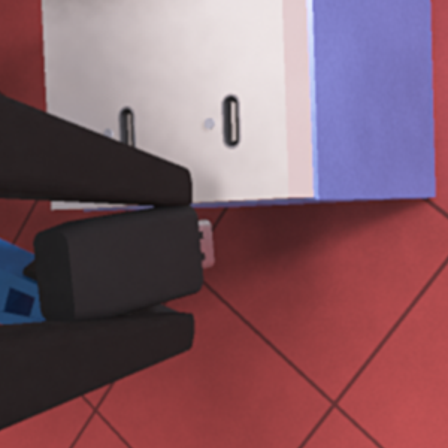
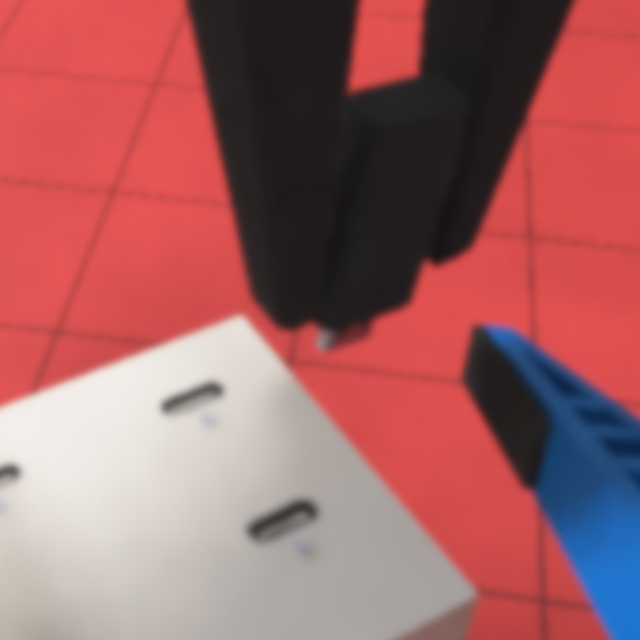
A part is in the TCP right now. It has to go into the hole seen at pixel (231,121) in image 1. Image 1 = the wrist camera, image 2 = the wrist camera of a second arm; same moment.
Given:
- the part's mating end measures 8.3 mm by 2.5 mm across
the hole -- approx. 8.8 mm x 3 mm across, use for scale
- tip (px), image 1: (207, 243)
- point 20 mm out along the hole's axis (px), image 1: (166, 113)
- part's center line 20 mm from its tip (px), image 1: (133, 259)
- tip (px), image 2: (343, 340)
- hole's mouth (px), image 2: (191, 398)
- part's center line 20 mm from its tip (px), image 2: (375, 224)
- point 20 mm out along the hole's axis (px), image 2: (189, 283)
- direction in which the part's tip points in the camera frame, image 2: [-0.12, 0.70, 0.71]
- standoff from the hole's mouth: 3.6 mm
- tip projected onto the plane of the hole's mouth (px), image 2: (341, 359)
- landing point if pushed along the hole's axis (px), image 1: (218, 242)
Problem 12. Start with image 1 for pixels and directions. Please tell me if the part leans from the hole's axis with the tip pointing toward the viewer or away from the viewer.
toward
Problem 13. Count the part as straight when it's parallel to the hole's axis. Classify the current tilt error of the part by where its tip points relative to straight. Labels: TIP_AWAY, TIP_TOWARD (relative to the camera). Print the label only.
TIP_TOWARD
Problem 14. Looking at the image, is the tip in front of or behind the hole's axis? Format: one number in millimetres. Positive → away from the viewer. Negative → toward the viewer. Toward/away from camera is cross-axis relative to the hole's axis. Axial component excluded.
2.2
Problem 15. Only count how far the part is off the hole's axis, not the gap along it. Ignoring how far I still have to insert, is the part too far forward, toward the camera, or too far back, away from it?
It's too far back.
